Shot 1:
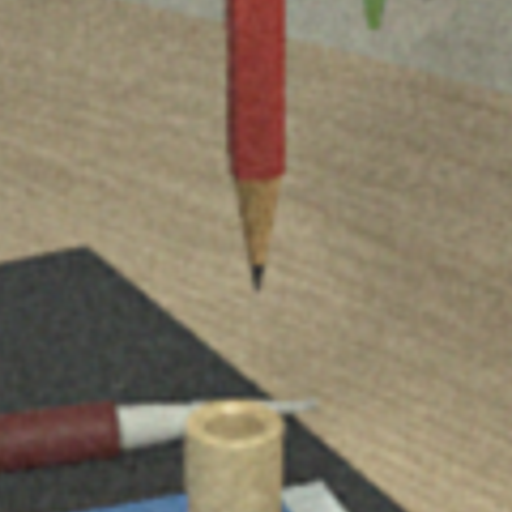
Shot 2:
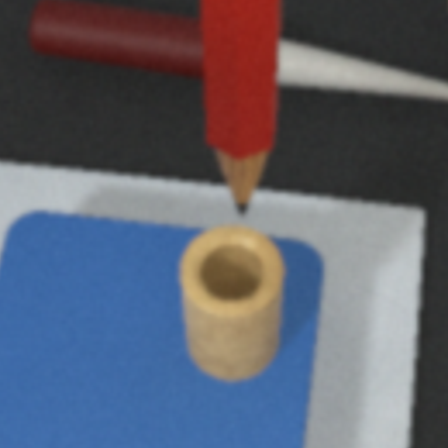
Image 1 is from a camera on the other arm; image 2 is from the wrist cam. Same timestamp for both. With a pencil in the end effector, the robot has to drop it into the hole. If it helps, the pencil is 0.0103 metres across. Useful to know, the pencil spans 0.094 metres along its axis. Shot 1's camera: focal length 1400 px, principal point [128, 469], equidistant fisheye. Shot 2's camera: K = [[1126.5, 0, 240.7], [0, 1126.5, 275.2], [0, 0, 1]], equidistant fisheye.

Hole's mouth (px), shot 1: [234, 421]
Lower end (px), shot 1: [257, 290]
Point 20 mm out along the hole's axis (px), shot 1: [233, 325]
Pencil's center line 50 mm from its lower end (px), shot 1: [255, 14]
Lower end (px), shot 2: [242, 213]
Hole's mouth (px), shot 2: [231, 268]
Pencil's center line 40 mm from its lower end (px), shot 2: [242, 46]
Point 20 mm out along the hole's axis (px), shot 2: [231, 210]
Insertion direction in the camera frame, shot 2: [0.00, 0.47, 0.88]
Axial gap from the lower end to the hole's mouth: 29 mm
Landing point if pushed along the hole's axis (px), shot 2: [242, 298]
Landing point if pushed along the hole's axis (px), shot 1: [256, 432]
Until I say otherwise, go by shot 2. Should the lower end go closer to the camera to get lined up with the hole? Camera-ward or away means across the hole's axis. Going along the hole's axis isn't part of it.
No
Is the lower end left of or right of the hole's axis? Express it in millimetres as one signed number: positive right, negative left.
+2
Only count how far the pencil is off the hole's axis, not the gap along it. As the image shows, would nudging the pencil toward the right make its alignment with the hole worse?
Yes
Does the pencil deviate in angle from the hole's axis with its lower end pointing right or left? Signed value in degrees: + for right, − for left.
0
